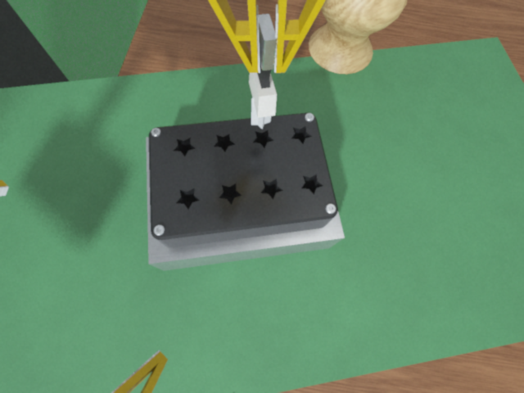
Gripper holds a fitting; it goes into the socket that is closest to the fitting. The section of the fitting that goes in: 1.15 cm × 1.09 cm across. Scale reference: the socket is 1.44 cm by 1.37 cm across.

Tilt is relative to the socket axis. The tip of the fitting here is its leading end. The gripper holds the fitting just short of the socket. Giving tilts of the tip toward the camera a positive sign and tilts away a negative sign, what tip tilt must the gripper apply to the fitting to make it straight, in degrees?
-4°
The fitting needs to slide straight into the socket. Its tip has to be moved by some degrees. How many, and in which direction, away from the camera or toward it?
4 degrees, away from the camera.
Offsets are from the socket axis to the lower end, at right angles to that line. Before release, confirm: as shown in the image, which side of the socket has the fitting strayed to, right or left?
Left
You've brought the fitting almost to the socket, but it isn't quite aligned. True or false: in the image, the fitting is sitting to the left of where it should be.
True
